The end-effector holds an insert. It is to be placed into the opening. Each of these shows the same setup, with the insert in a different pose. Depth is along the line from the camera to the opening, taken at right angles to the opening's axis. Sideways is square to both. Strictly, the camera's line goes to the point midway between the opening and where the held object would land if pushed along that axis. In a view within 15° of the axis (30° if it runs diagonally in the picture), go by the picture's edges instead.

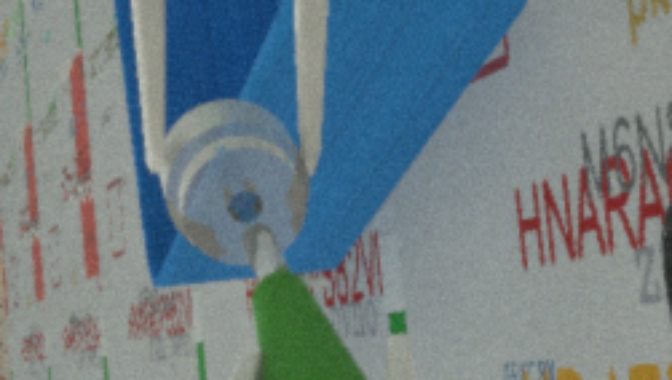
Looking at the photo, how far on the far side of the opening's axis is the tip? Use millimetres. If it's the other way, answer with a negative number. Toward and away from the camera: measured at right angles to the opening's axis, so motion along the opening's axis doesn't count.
-0.1
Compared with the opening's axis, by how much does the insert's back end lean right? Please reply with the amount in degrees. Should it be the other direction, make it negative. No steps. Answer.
-0.3
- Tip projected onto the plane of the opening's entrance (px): (245, 206)
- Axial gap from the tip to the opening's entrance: 14.5 mm

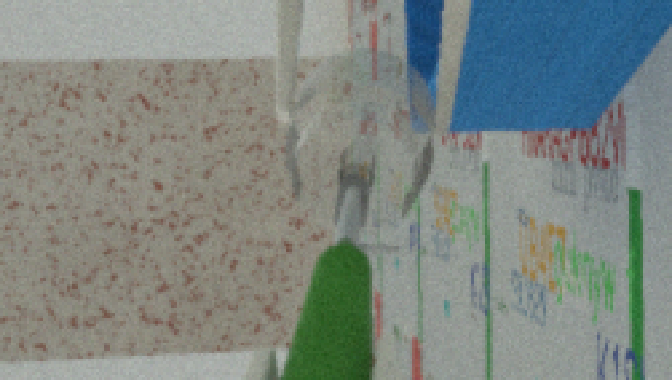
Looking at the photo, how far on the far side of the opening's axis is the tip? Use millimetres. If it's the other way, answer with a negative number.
0.0
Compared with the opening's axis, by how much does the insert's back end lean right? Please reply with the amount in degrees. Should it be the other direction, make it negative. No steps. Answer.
0.0
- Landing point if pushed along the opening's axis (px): (355, 178)
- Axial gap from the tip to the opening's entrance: 2.9 mm

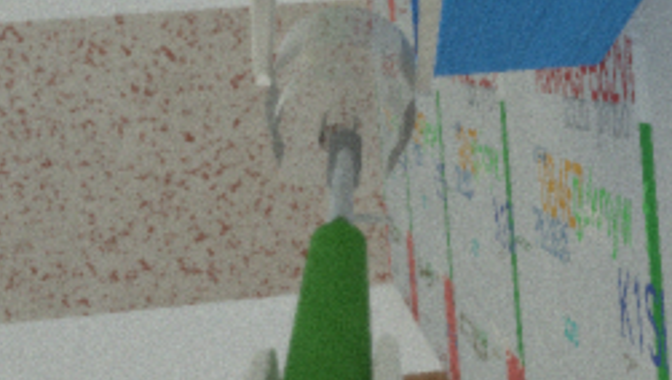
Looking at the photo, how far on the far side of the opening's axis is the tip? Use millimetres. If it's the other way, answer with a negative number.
-0.8
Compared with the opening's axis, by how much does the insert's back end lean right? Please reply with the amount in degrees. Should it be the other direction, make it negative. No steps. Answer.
1.5
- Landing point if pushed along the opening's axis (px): (347, 135)
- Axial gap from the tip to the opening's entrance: 2.1 mm

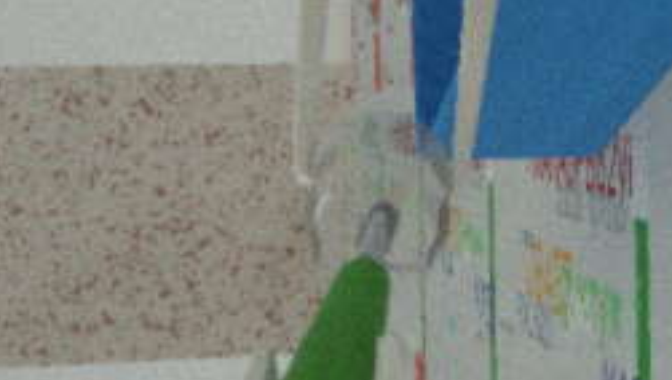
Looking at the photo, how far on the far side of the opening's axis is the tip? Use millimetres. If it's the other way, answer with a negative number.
-5.4
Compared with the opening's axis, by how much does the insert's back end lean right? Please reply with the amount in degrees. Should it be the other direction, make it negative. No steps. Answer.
-3.8
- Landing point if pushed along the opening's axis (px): (384, 204)
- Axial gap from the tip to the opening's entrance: 3.6 mm

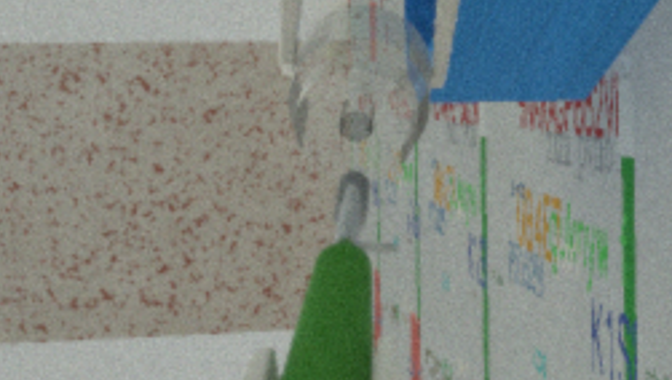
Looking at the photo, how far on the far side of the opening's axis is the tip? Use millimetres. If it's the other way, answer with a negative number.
1.4
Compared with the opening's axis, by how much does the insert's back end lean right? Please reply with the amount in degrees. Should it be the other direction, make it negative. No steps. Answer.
0.0
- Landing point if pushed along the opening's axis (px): (360, 137)
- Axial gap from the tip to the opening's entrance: 15.4 mm

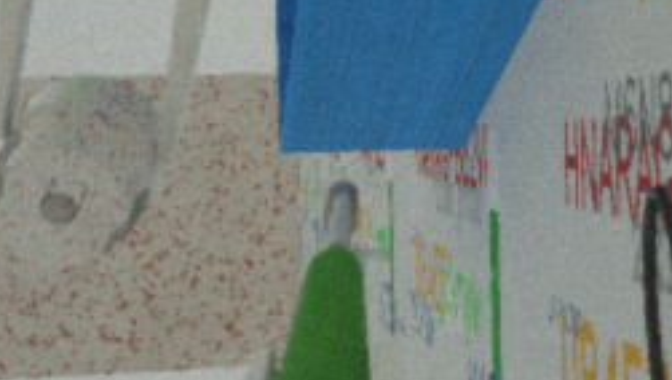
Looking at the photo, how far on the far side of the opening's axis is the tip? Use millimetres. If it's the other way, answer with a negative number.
-11.9
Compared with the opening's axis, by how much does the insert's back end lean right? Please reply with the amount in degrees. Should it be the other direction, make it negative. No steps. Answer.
0.5
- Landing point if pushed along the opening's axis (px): (343, 194)
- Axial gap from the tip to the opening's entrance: 0.2 mm

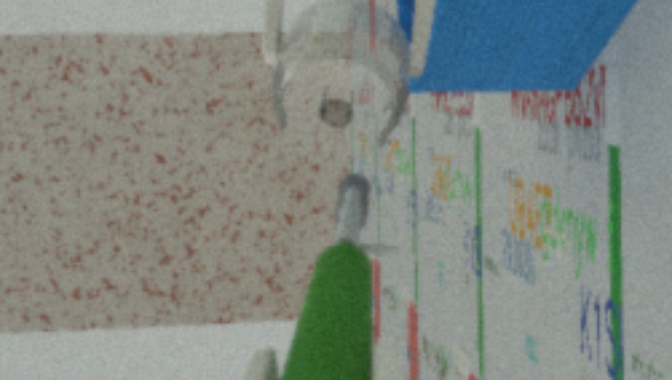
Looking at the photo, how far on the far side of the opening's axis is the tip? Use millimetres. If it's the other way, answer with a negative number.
-0.8
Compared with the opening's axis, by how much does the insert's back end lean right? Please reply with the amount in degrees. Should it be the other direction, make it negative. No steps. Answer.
0.0
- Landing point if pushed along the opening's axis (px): (365, 111)
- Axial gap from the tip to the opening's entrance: 25.4 mm

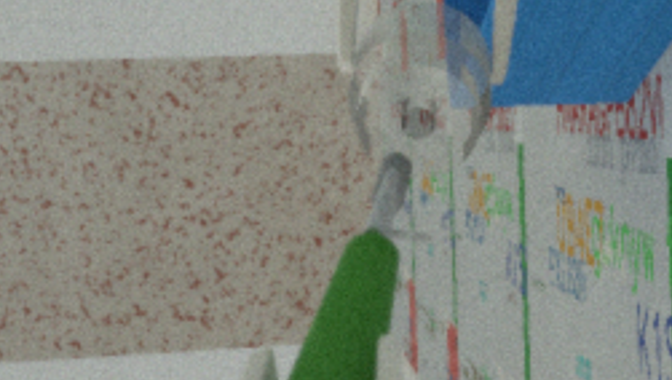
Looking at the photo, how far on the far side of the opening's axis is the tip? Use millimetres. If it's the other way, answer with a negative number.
1.4
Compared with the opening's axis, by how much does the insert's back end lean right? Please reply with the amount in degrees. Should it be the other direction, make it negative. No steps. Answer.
-4.4
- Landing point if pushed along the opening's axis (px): (400, 132)
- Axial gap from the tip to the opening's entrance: 11.5 mm
